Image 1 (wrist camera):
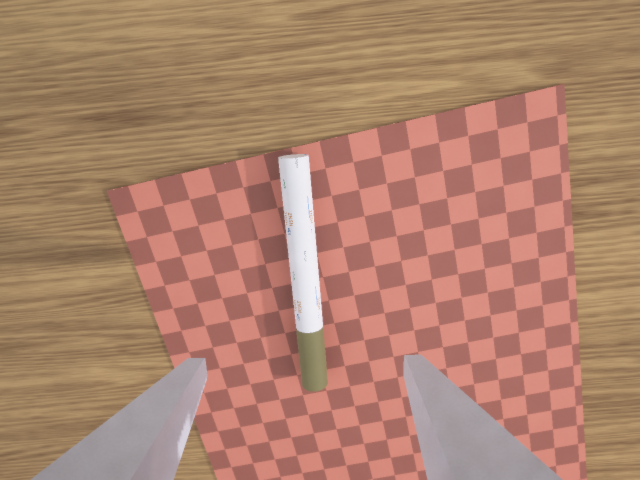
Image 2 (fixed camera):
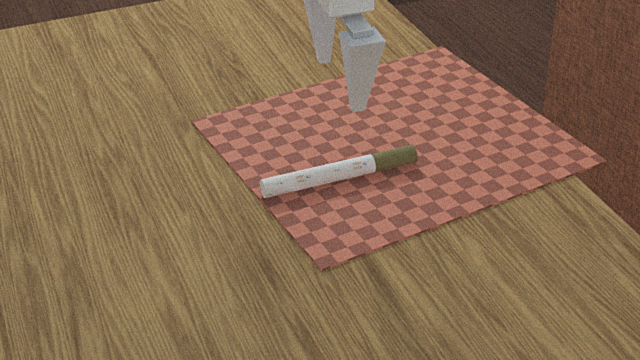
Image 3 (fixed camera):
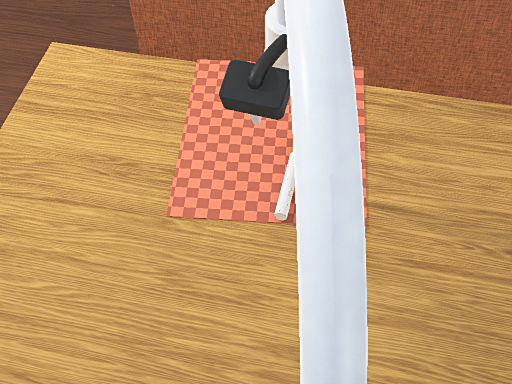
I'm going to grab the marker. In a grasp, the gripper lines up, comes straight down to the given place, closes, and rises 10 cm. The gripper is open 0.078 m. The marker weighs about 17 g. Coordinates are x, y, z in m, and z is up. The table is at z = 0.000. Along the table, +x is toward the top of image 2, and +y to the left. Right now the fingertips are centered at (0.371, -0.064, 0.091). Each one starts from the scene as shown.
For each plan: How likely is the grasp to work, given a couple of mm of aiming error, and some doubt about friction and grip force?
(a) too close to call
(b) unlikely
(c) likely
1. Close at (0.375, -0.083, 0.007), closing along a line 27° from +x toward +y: c
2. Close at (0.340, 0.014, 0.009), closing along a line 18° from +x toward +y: b
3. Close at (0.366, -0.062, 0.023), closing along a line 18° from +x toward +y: b
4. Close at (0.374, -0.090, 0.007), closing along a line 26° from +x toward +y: c
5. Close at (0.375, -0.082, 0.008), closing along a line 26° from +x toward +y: c
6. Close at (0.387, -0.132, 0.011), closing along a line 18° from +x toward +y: a
